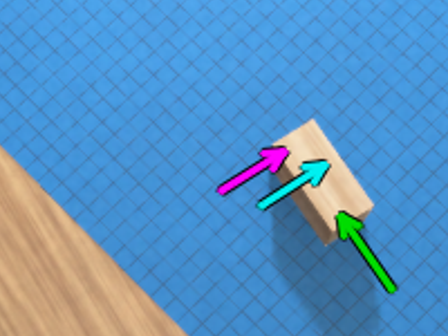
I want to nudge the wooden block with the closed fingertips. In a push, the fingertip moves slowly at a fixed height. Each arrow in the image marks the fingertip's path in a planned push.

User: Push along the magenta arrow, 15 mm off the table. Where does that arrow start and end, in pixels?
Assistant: From (221, 190) to (283, 151)

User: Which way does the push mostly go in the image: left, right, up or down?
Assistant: right

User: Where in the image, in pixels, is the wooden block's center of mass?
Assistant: (319, 183)

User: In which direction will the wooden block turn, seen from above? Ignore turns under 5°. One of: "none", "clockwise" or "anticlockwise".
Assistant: clockwise
